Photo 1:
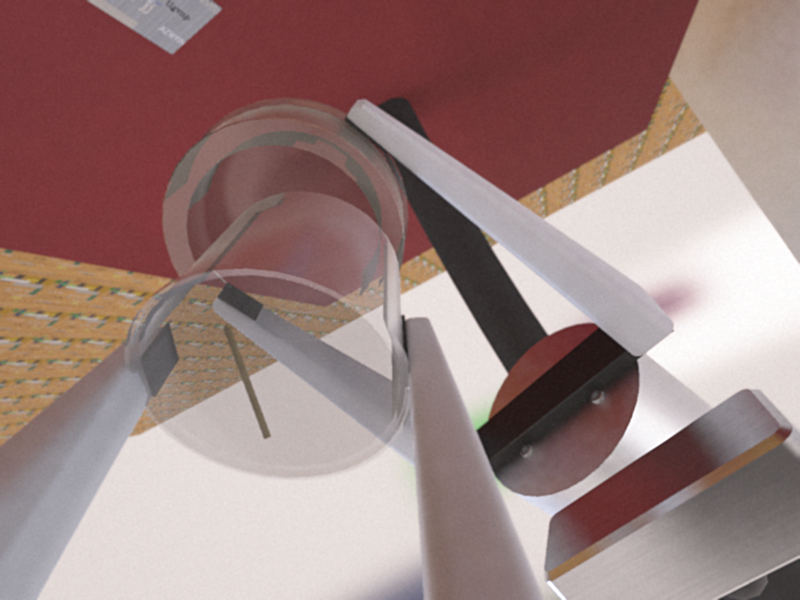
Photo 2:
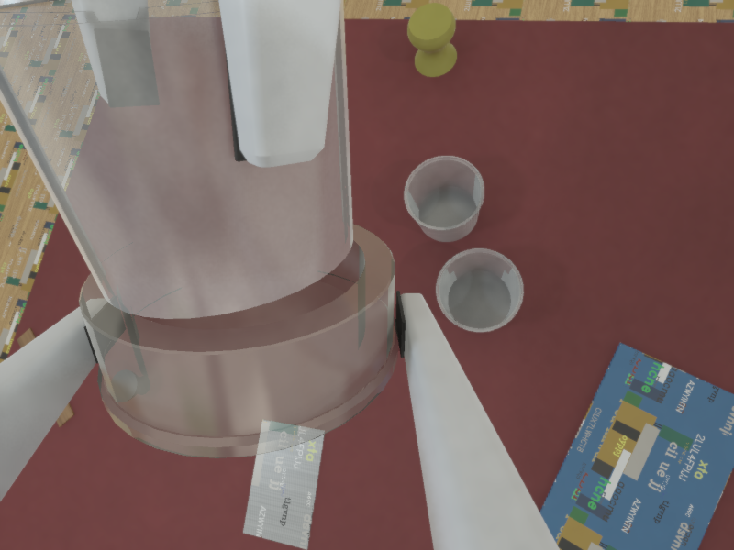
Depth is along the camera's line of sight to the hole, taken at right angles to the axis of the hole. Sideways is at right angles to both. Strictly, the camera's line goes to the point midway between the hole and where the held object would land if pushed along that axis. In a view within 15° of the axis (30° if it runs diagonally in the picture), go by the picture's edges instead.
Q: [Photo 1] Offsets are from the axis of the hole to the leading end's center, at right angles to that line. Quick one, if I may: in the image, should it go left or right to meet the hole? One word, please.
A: left
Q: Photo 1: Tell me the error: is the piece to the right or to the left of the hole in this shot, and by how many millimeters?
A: To the right, 10 millimeters
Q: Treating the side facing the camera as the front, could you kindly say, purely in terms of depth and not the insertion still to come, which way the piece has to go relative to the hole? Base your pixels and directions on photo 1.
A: Toward the front
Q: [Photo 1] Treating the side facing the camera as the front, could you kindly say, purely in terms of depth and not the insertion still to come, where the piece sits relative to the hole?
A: Behind it
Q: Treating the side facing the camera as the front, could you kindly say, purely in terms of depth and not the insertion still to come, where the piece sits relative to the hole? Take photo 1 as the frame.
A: Behind it
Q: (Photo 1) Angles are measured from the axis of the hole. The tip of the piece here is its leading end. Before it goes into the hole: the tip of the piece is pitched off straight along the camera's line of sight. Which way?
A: Toward the lens
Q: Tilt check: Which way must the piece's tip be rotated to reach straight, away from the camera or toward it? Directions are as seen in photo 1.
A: The tip must be rotated 5° away from the camera.
